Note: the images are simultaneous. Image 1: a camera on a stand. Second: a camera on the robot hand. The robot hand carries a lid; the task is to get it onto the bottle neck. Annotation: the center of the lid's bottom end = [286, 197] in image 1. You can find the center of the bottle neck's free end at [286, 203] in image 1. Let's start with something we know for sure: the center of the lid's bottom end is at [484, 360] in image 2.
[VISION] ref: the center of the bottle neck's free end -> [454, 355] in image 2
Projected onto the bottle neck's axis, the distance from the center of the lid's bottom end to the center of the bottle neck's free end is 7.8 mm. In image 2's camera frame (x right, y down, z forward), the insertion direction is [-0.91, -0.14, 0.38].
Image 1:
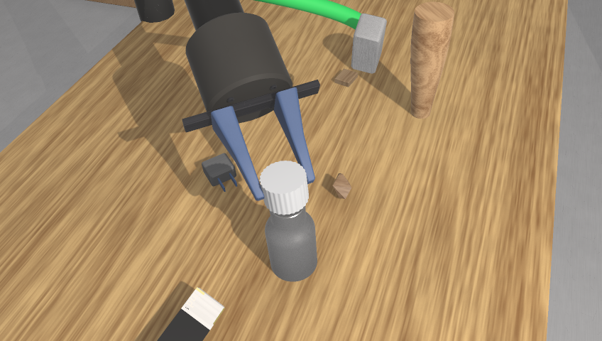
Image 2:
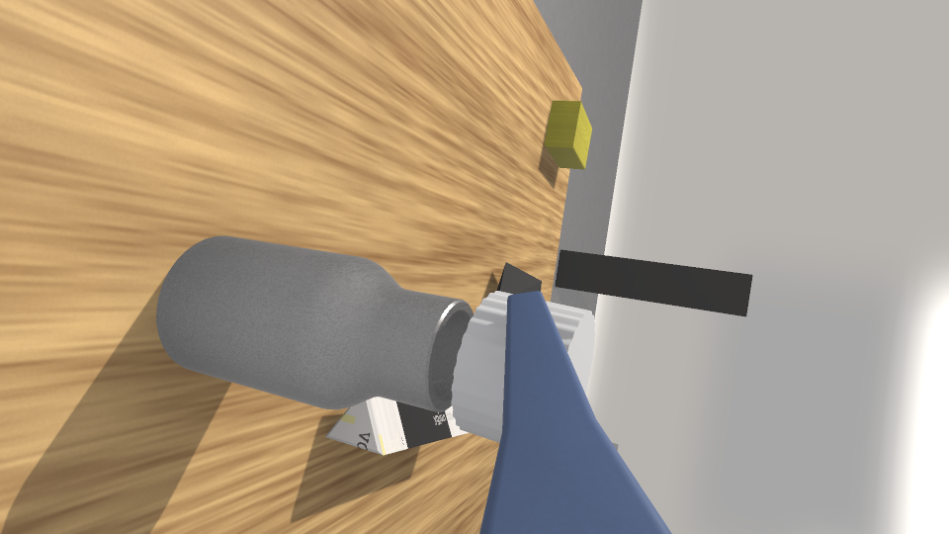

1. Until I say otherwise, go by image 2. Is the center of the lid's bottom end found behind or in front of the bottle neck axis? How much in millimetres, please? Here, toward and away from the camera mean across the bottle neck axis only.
behind, 0.4 mm
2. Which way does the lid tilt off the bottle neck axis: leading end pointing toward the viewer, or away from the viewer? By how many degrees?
0°
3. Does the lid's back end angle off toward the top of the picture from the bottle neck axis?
no
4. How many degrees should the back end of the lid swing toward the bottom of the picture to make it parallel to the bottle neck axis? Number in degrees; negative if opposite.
-3
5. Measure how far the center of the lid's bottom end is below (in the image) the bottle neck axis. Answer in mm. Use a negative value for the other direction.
-0.5
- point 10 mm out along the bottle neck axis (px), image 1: [285, 195]
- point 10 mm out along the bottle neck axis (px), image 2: [491, 364]
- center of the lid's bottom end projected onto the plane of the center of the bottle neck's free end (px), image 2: [455, 353]
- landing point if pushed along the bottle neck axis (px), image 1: [287, 204]
